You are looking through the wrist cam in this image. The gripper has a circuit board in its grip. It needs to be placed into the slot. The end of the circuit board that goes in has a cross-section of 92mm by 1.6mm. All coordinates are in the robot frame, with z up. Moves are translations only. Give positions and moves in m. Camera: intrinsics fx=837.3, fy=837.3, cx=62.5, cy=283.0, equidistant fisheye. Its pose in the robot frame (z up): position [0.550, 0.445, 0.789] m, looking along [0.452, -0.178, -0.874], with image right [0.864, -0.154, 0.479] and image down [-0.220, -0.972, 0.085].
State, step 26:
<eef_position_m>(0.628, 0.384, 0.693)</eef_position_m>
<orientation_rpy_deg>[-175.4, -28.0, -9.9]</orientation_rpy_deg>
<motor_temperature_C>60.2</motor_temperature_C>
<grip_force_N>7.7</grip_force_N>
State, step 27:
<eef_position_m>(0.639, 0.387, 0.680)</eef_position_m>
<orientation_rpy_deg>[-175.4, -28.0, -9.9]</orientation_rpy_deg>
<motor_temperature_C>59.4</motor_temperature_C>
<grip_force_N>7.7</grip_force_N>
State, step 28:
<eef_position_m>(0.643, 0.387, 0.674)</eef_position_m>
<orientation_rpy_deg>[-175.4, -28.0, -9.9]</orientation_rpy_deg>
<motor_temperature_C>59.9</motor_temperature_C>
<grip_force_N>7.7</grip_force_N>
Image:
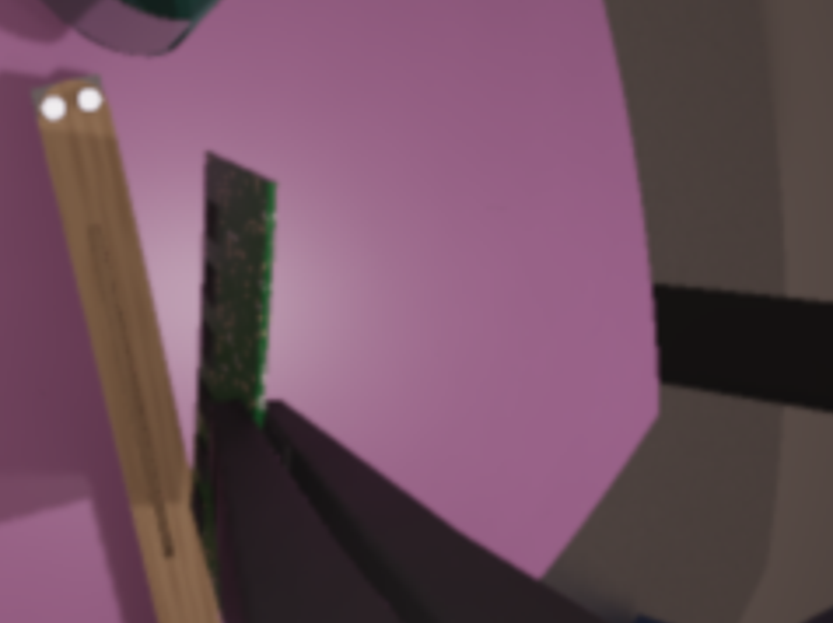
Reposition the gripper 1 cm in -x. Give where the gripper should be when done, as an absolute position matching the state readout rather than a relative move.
(0.633, 0.387, 0.674)
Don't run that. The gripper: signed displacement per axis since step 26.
(0.015, 0.003, -0.019)
